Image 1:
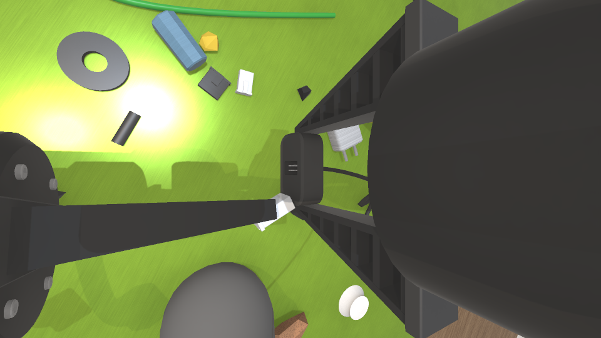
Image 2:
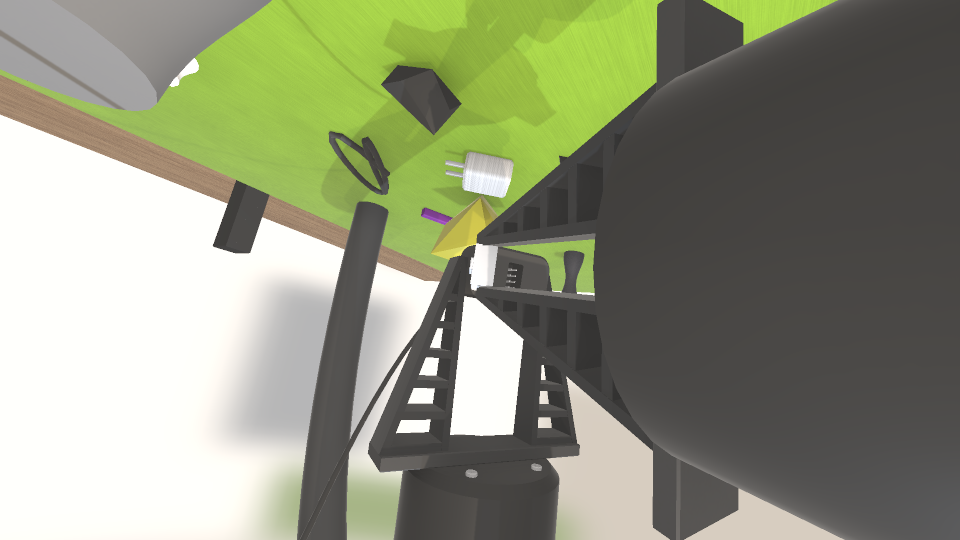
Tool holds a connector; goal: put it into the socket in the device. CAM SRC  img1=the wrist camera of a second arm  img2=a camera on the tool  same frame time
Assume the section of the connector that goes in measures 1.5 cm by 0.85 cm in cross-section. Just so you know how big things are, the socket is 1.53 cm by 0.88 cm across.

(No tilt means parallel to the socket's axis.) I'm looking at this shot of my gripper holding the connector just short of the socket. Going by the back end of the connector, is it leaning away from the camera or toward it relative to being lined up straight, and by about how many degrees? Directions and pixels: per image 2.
Toward the camera, 26.8°

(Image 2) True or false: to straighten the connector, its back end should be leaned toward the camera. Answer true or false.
false

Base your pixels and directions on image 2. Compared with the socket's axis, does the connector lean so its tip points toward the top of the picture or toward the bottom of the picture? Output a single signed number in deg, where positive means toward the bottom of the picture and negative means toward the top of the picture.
10.5

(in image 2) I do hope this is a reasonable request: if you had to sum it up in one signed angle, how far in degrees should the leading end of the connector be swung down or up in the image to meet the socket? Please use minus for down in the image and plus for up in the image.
+10.5°

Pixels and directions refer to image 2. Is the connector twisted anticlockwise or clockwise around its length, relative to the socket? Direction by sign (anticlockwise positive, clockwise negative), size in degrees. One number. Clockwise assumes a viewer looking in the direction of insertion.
-1.2

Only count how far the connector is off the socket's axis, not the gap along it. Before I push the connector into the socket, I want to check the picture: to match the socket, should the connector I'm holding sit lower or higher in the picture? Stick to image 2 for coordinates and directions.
lower

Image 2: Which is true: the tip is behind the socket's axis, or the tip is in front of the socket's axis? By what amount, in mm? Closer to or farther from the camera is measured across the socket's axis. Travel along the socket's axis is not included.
In front, 19.8 mm

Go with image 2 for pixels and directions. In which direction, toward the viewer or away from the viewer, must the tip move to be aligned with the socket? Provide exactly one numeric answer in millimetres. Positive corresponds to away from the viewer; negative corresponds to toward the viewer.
19.8

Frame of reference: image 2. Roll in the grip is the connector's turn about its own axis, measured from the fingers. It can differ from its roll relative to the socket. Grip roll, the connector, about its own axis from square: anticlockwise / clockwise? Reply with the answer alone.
Clockwise
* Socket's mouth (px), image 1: (290, 168)
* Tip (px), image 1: (287, 200)
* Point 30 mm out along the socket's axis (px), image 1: (244, 167)
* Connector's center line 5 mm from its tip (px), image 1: (280, 204)
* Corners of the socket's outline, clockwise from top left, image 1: (284, 161), (297, 160), (297, 175), (284, 174)
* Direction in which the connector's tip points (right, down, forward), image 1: [0.80, -0.46, 0.39]
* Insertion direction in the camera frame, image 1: [0.83, 0.00, 0.56]
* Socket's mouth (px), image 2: (514, 278)
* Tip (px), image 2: (482, 275)
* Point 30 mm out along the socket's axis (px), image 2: (553, 281)
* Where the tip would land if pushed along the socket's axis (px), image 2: (479, 275)
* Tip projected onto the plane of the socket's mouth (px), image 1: (291, 199)
